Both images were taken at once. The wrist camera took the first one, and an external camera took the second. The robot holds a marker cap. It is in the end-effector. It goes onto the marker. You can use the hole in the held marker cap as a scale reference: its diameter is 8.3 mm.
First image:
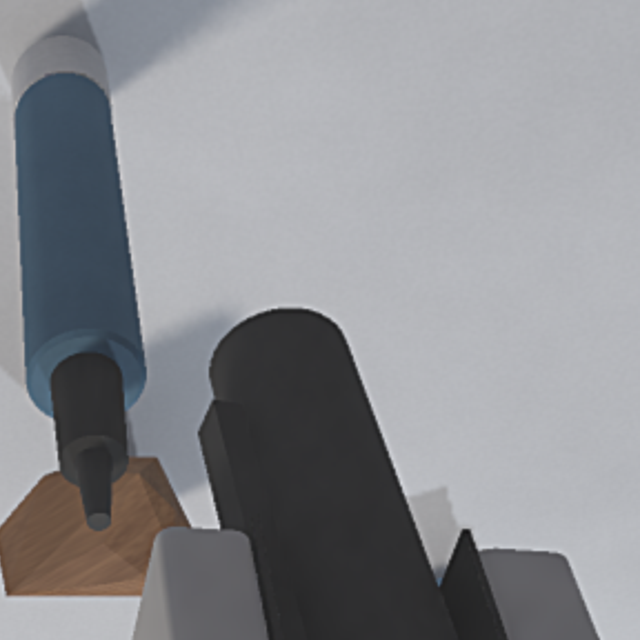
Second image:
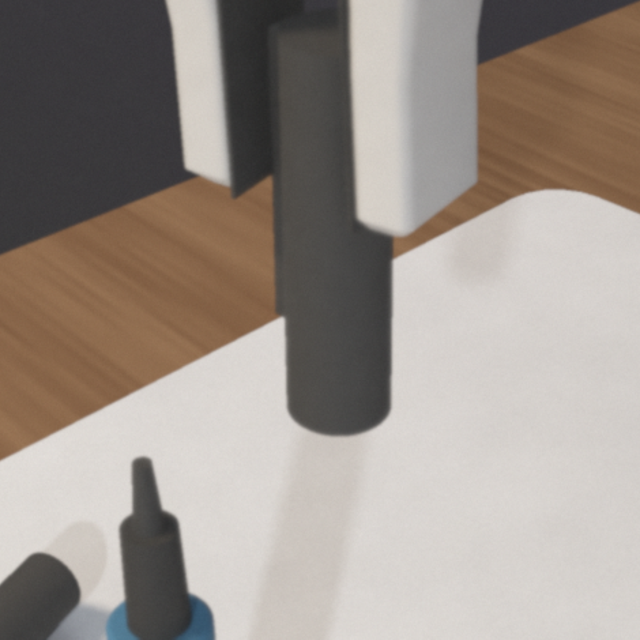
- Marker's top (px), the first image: [98, 521]
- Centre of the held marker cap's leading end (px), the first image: [277, 362]
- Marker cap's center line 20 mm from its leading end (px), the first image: [325, 514]
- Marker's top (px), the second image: [141, 462]
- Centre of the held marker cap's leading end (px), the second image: [338, 406]
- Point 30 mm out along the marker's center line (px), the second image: [115, 224]
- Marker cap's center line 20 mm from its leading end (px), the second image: [338, 255]
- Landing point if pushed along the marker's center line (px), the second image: [339, 409]
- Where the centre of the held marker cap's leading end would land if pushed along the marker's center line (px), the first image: [277, 359]
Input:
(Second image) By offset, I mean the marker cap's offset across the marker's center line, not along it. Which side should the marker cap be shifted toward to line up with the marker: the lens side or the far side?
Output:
the lens side
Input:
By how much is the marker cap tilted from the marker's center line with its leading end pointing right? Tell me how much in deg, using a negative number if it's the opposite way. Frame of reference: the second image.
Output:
-2
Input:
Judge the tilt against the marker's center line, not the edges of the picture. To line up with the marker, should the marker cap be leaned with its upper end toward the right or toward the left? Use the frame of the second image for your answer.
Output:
Its upper end should be leaned toward the left.
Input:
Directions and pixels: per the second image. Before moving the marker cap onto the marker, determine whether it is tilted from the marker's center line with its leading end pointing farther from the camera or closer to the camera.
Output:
Farther
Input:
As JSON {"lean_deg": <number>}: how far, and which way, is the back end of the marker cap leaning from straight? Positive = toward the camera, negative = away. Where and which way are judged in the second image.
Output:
{"lean_deg": 2}
